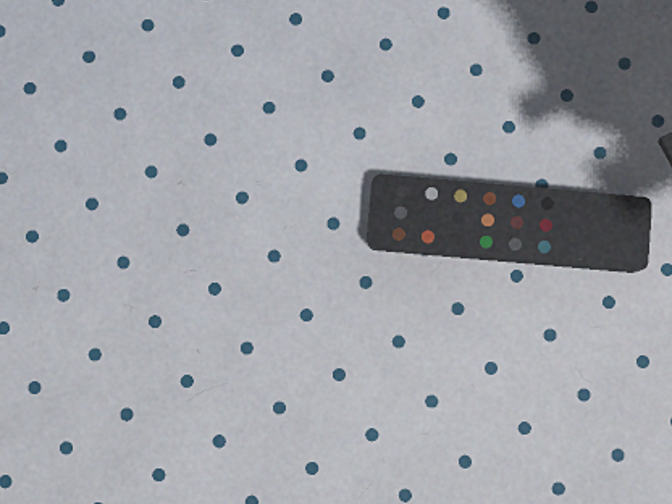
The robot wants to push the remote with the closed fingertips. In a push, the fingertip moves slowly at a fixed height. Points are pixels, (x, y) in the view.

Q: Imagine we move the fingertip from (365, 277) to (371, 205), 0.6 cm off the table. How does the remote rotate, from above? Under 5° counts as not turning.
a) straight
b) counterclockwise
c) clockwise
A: c

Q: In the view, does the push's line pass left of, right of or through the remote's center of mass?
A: Left of it

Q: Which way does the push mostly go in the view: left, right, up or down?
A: up
